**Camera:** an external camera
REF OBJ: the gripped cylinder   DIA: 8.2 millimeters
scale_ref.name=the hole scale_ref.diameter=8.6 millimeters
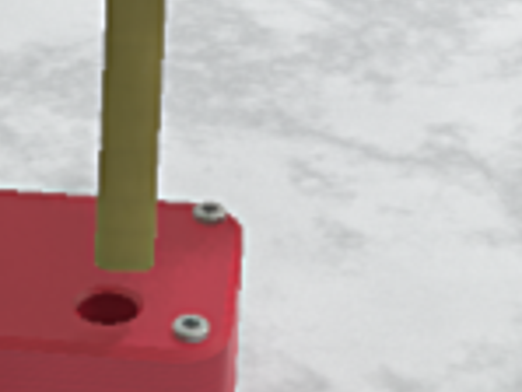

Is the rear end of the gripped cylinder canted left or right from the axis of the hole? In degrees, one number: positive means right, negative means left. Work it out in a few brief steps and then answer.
Tip at (123, 268)
30 mm back along its center line: (133, 48)
If it were straight, that would be at (125, 71)
The difference has a component of 9.0 px right
At about 7.61 px/mm, that's 9.0 / 7.61 = 1.2 mm
Its rear end leans asin(1.2 / 30) = 2° that way, so its tip points left
Answer: 2
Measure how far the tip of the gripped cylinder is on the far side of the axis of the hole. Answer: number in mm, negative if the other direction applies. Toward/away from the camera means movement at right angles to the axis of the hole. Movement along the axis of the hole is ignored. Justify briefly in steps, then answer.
Tip at (123, 268), hole at (108, 304)
Gap along the axis ≈ 8.0 mm
Pushed straight in, it lands at (123, 316)
Its miss has a component of 12.4 px to the near side
Scale that way ≈ 3.96 px/mm
Offset = 12.4 / 3.96 = 3.1 mm
Answer: -3.1
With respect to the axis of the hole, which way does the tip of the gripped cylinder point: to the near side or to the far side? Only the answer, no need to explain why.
near side
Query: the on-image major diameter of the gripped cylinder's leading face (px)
50 px
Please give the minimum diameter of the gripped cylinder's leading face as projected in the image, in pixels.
6 px
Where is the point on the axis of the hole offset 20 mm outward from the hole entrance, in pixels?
(108, 181)
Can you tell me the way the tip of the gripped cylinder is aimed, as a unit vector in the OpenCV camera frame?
[-0.05, 0.98, 0.17]
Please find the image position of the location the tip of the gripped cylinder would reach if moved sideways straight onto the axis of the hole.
(108, 256)
